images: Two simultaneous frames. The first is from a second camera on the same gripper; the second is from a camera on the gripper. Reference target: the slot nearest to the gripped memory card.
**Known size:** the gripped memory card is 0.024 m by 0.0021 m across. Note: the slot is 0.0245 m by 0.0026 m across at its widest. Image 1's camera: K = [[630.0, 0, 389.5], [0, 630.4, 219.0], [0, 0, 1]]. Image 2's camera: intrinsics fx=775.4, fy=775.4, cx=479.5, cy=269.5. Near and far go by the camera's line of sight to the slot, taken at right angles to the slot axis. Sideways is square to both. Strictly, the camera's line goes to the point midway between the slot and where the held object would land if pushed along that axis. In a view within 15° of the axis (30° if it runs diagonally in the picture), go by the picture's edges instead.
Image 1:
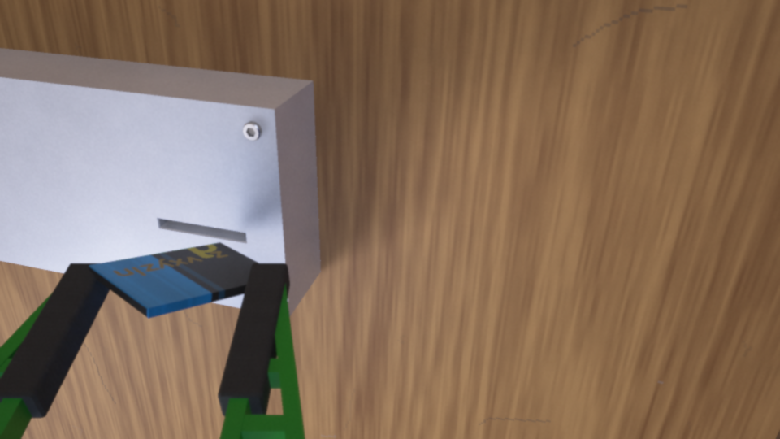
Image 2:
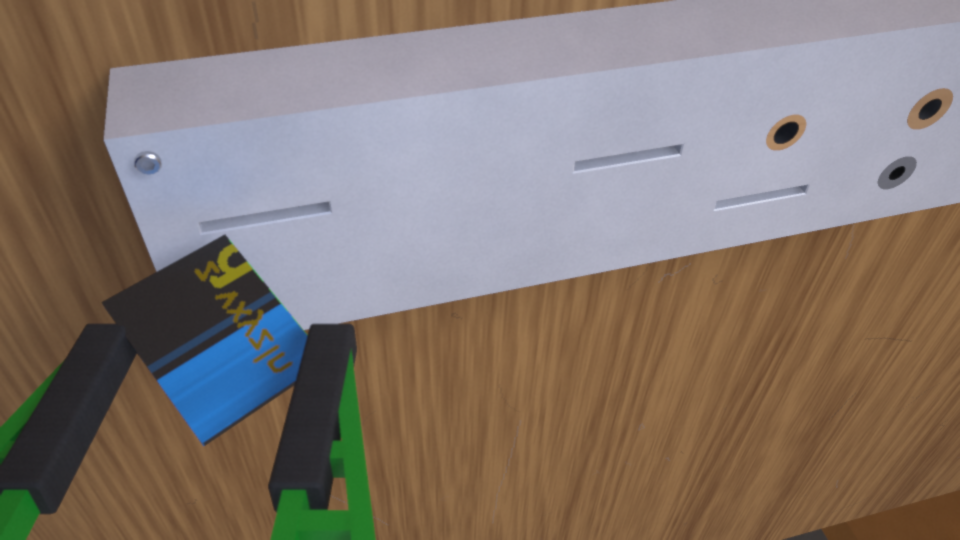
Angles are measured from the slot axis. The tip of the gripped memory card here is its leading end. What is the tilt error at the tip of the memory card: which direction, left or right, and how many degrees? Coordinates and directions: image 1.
Right, 29°
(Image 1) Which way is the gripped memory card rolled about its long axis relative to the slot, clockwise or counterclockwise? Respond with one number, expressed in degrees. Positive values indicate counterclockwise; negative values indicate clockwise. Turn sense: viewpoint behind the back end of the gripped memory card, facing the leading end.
0
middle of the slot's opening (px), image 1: (201, 230)
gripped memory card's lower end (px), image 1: (250, 262)
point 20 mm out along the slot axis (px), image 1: (155, 272)
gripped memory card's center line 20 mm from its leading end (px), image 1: (172, 278)
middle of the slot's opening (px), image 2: (265, 217)
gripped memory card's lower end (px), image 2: (166, 269)
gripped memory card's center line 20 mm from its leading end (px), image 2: (227, 349)
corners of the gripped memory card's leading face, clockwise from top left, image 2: (100, 301), (224, 233), (226, 239), (104, 307)
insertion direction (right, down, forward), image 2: [-0.27, -0.69, 0.67]
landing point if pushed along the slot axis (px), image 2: (166, 233)
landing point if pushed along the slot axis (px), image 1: (268, 242)
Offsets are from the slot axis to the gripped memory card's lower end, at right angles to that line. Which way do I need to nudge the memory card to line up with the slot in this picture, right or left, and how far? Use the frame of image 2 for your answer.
Right, 18.1 mm
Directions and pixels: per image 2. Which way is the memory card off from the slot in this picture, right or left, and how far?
Left, 18.1 mm
